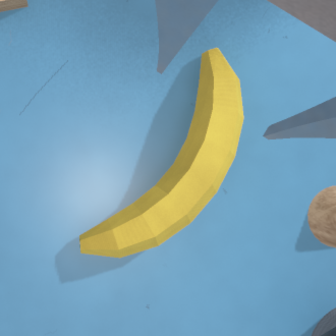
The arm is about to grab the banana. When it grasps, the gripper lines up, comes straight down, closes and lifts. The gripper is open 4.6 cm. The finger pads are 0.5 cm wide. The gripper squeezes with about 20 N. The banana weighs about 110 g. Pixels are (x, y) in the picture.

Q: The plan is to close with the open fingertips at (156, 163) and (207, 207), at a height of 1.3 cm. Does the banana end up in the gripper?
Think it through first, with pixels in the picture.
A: Way in: clear.
The fingers overlap it by 1.8 cm from their tips.
Width at the pads: 3.4 cm
Once gripped, the pads press on it head-on.
Weight: about 110 g
Center of mass: (183, 170), 1.3 cm horizontally from the middle of where it's gripped
The pads can hold that.
Answer: Yes.
